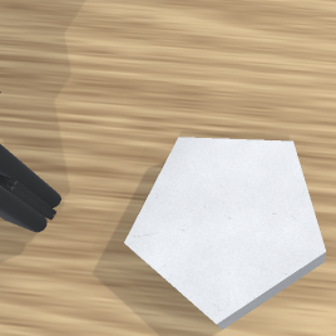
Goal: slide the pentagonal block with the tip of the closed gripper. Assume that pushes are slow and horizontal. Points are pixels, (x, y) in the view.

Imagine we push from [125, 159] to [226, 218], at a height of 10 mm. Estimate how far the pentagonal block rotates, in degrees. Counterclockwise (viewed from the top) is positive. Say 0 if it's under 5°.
0
